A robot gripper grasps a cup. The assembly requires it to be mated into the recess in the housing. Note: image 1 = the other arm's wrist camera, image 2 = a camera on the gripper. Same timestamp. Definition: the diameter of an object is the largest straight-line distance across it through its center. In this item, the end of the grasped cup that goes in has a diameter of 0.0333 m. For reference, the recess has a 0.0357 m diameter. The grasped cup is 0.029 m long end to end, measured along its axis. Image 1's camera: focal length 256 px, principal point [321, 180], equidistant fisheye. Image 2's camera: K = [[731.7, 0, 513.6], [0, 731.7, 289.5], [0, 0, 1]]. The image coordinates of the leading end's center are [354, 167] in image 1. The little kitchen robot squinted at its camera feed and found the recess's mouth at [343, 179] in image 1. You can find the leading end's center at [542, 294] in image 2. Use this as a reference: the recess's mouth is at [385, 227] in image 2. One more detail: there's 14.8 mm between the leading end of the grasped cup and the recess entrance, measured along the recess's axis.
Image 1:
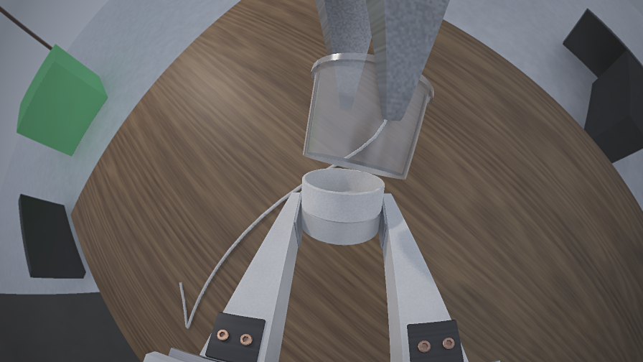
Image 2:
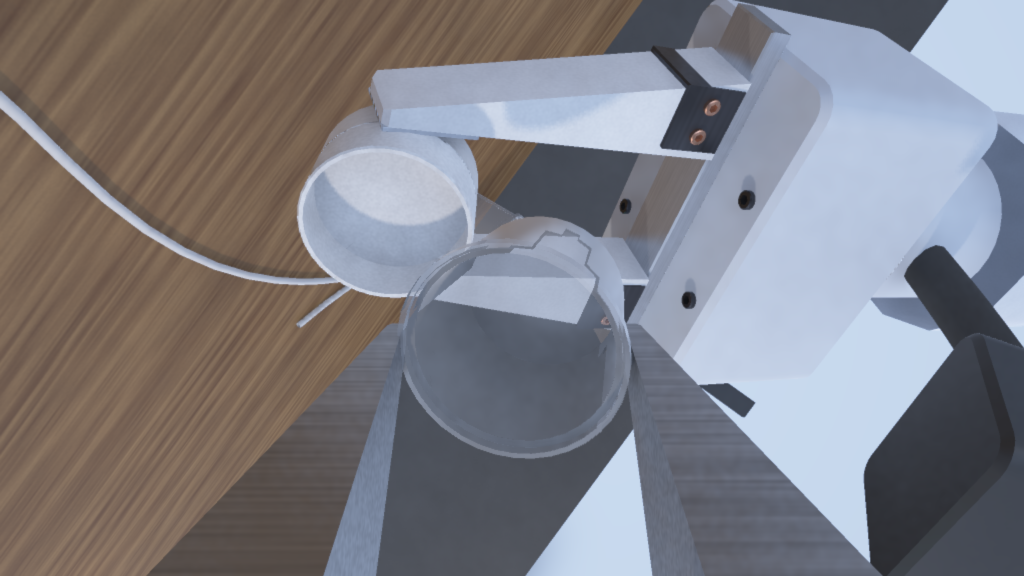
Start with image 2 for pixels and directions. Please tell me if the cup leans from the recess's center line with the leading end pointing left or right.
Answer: right
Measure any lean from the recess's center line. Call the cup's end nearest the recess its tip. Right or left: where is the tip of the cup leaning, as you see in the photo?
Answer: right
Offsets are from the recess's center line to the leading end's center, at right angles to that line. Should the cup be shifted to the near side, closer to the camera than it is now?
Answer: Yes
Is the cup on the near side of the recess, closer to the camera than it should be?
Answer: No
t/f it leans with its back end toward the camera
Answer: true
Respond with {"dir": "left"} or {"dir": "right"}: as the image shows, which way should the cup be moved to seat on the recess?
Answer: {"dir": "left"}
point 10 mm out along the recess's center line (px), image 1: [345, 157]
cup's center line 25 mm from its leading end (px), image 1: [370, 93]
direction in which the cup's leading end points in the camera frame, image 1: [-0.23, 0.97, 0.03]
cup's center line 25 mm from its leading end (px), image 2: [514, 347]
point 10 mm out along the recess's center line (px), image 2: [378, 252]
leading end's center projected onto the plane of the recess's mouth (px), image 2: [540, 255]
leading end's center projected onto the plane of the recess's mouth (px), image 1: [350, 210]
